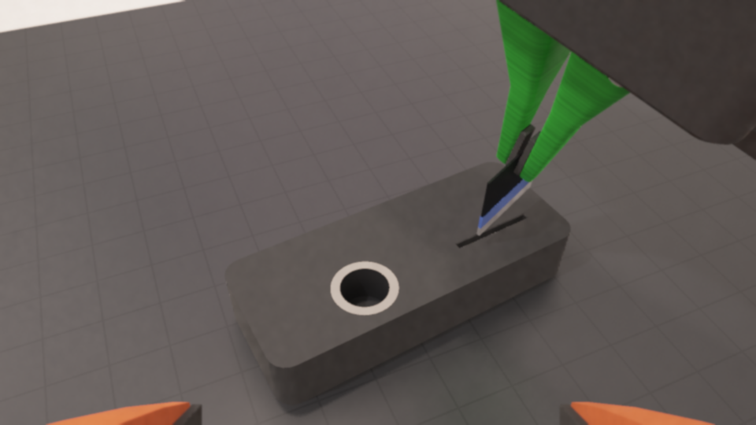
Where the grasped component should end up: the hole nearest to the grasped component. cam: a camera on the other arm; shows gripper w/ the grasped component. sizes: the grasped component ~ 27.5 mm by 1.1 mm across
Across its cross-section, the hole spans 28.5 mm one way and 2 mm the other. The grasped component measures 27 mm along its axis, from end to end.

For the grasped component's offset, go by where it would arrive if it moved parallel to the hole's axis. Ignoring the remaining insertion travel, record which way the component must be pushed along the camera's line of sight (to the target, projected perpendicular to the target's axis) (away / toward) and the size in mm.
Toward, 2.7 mm
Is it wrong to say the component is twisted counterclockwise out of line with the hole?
No
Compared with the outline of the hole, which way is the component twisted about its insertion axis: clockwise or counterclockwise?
It's twisted counterclockwise.
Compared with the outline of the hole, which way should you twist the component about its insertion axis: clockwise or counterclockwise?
Twist it clockwise.
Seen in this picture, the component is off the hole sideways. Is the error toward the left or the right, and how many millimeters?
Toward the right, 2.5 mm
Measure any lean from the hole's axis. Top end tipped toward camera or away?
toward
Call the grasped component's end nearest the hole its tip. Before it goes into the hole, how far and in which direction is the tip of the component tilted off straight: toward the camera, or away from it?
10.9° away from the camera
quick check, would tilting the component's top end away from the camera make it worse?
no
